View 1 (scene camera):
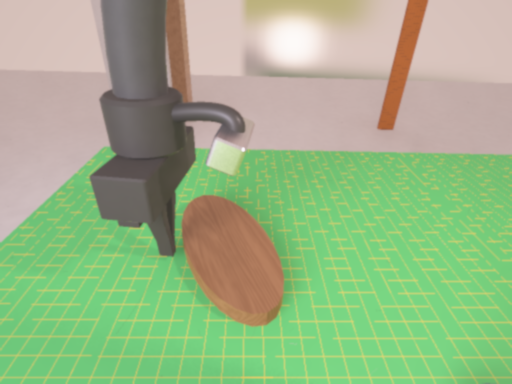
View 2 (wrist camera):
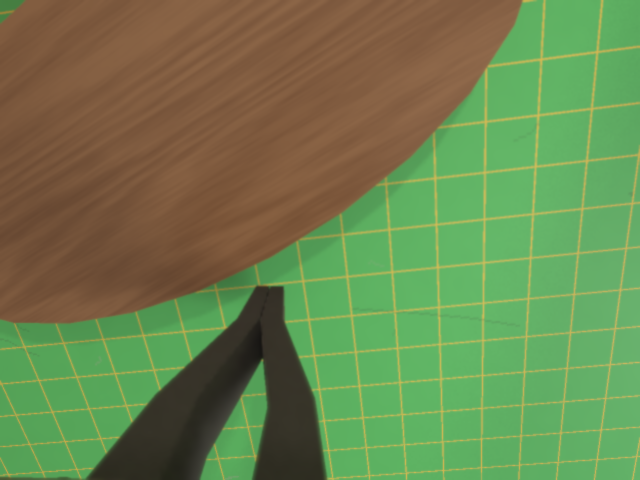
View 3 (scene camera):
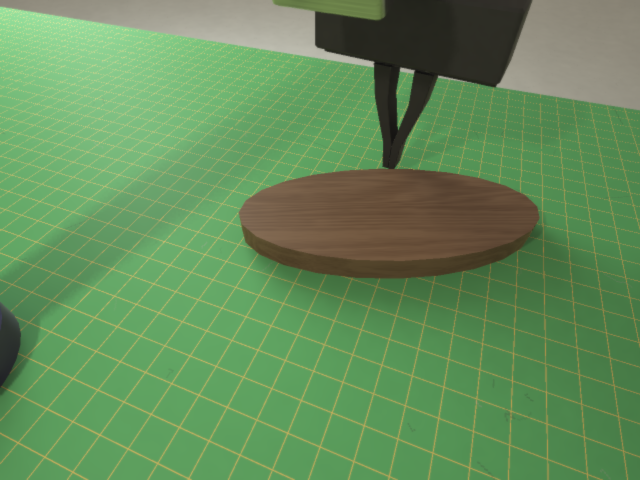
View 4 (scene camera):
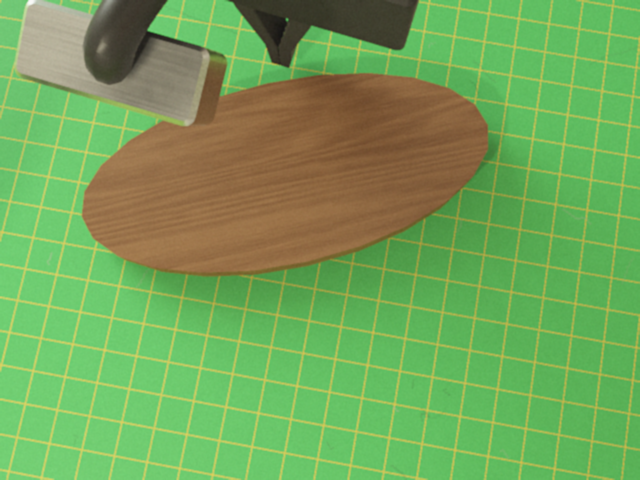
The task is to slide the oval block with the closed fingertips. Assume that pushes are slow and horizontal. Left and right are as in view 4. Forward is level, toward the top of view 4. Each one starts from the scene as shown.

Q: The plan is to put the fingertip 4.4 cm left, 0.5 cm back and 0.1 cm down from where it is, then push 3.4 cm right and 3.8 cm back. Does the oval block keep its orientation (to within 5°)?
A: Yes.

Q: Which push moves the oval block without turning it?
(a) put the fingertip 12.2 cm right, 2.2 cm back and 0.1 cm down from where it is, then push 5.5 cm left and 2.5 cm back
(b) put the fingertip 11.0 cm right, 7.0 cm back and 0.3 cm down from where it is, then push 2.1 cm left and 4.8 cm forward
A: (a)

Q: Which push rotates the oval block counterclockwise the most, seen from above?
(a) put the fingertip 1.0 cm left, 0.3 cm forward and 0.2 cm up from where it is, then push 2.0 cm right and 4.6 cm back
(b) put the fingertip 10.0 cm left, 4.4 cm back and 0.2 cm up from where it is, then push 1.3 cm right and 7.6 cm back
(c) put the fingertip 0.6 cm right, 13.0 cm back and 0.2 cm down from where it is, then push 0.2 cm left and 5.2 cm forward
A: (b)

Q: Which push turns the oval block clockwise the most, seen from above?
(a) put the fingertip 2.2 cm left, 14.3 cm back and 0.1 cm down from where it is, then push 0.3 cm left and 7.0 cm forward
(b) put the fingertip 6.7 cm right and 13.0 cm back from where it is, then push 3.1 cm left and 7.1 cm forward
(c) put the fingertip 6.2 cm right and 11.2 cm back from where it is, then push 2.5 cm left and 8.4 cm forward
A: (a)

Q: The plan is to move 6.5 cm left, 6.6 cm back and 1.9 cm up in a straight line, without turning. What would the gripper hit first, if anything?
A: The oval block

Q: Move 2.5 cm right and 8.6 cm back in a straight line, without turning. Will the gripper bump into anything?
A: Yes.
